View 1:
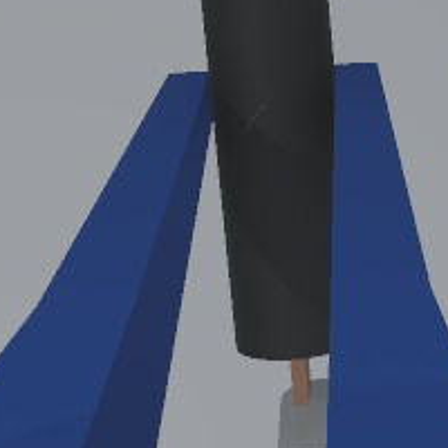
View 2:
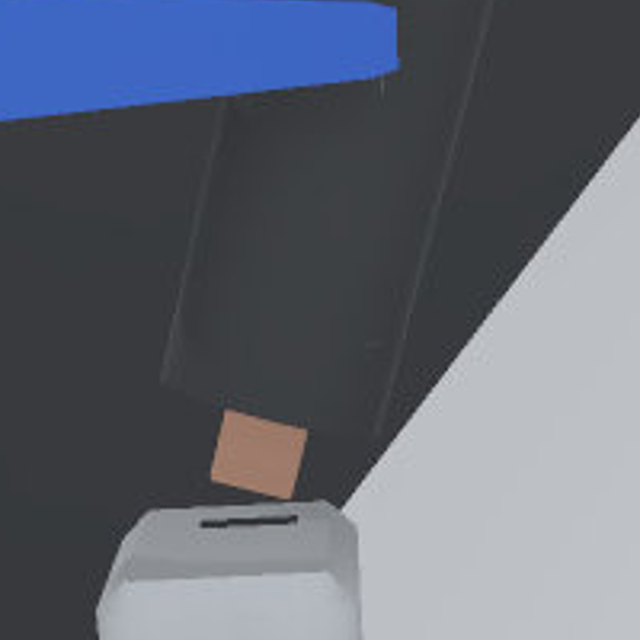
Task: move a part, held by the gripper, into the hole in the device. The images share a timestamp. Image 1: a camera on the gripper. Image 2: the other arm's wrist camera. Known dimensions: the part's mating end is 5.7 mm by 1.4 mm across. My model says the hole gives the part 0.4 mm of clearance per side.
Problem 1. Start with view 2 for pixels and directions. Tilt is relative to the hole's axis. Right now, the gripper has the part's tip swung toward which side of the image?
Left

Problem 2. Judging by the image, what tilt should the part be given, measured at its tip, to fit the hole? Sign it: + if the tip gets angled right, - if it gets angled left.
17°

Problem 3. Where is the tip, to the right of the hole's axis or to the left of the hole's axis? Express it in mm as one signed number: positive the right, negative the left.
0.3

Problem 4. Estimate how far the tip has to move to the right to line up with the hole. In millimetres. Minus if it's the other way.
-0.3

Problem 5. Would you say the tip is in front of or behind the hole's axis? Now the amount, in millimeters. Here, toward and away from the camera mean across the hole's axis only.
behind, 4.1 mm

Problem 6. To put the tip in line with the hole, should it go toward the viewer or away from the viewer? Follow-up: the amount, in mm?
toward, 4.1 mm

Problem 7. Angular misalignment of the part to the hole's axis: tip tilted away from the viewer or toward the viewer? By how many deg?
toward, 1°
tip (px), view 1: (303, 397)
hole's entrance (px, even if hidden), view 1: (346, 407)
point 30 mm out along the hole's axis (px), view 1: (328, 116)
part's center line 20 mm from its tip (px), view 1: (283, 190)
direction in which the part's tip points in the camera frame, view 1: [0.09, 0.99, 0.12]
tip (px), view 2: (250, 488)
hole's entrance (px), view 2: (248, 522)
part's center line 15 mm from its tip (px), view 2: (304, 265)
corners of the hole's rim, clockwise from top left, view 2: (201, 520), (297, 515), (297, 523), (199, 528)
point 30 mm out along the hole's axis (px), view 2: (216, 35)
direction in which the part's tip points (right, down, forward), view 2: [-0.24, 0.90, 0.35]
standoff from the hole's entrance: 1.3 mm
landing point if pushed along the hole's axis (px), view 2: (251, 507)
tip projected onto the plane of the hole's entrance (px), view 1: (303, 409)
